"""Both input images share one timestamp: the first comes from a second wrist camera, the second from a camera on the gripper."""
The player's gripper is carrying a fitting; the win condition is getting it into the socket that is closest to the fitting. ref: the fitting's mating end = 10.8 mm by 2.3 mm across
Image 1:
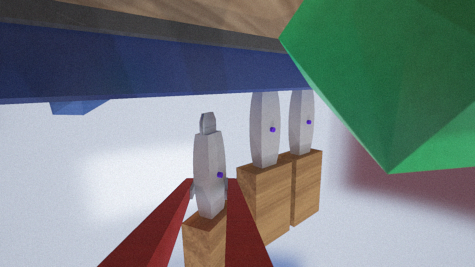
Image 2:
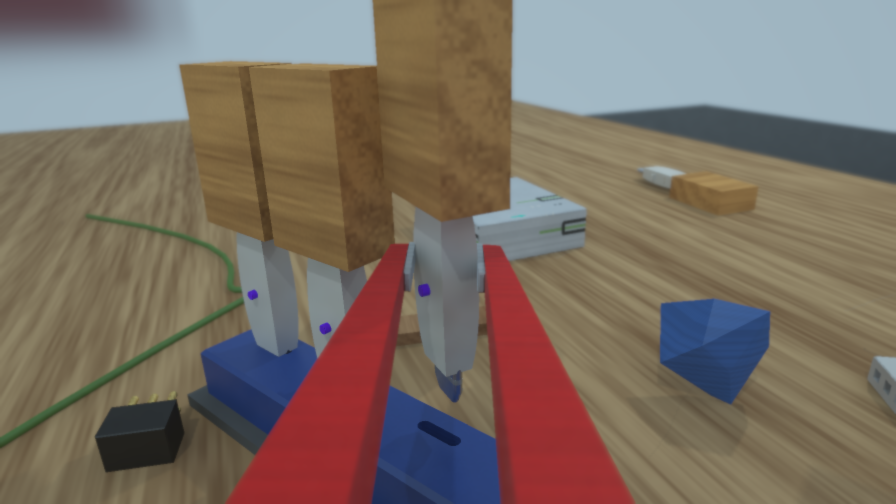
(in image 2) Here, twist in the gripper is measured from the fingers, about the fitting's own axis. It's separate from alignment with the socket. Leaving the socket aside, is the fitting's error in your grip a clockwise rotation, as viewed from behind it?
No

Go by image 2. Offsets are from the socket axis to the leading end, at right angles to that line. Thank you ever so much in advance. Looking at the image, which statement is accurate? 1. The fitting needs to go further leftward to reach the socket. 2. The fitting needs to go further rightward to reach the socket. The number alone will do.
1

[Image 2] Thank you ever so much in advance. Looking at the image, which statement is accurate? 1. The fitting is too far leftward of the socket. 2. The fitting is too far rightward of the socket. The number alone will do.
2

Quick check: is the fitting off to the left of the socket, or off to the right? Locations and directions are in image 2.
It's off to the right.

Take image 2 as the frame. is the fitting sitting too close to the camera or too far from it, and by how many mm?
too far from the camera, 3 mm

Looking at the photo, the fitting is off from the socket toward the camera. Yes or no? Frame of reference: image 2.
No

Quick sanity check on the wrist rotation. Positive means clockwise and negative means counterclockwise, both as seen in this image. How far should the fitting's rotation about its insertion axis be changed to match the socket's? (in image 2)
-23°

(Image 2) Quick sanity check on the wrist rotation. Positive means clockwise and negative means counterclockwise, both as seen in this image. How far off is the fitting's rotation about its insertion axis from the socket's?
23°
